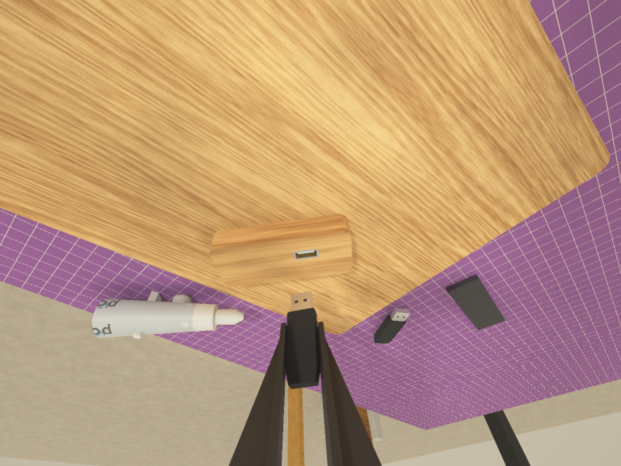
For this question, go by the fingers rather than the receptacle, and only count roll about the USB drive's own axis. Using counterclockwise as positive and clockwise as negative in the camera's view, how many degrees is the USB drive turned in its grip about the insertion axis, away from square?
+14.9°
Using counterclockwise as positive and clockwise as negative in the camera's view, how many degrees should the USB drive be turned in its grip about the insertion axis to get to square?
-14.9°
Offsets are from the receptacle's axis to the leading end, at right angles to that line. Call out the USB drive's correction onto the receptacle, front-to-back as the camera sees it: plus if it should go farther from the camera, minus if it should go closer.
-18.3 mm
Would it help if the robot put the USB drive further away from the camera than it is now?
No
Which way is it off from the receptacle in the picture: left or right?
Left
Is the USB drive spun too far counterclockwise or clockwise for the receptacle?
Counterclockwise
